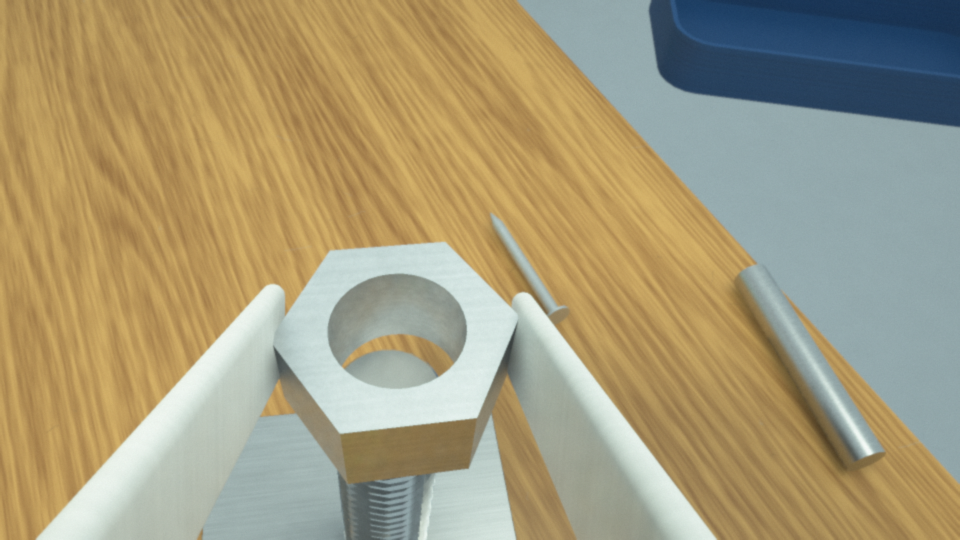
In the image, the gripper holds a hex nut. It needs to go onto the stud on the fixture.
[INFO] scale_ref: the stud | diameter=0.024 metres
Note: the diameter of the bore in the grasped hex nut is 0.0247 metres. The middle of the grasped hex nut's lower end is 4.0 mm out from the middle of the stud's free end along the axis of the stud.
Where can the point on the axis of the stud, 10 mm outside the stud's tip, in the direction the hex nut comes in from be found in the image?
x=388, y=369
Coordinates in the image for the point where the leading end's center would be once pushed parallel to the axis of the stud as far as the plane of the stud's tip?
x=398, y=395
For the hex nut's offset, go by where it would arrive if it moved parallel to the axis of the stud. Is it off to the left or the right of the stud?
right
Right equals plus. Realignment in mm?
-2.1 mm
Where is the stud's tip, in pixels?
x=388, y=395
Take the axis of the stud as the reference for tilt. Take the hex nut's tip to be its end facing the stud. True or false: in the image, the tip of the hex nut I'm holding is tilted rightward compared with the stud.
True
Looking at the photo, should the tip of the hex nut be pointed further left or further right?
It should be pointed further left.
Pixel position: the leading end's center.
x=398, y=385
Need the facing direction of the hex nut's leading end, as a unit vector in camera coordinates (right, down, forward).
[-0.08, 0.63, 0.78]
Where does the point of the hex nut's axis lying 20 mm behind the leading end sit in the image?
x=397, y=329
